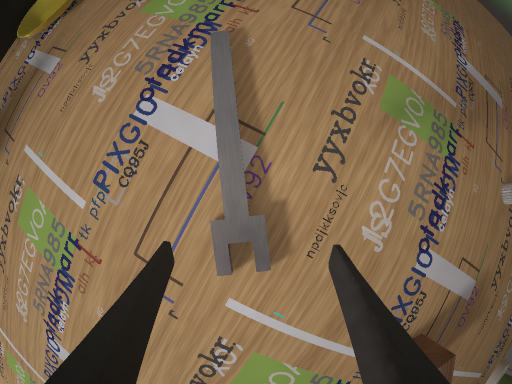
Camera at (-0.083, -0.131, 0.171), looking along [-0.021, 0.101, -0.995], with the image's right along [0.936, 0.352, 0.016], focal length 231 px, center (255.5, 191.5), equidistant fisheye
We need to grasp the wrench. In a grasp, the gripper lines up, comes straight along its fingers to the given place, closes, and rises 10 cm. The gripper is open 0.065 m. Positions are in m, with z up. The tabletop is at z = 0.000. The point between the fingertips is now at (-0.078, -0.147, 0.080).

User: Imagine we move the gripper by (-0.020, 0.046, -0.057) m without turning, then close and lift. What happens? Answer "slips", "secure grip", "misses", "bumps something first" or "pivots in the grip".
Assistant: misses

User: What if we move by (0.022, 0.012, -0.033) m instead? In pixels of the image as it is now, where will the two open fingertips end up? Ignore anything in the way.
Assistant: (237, 237) and (351, 236)

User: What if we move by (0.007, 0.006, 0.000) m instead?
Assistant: (193, 244) and (350, 245)

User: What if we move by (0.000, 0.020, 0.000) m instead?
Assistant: (188, 208) and (345, 210)

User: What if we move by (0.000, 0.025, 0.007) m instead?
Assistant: (188, 194) and (356, 197)
